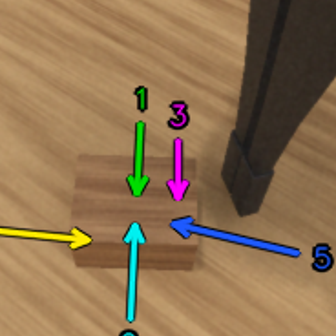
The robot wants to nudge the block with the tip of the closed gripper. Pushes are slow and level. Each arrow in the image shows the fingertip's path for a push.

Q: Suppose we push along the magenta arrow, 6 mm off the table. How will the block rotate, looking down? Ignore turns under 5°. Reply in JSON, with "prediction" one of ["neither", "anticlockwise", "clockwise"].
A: {"prediction": "clockwise"}

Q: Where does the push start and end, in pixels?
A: From (178, 141) to (178, 197)
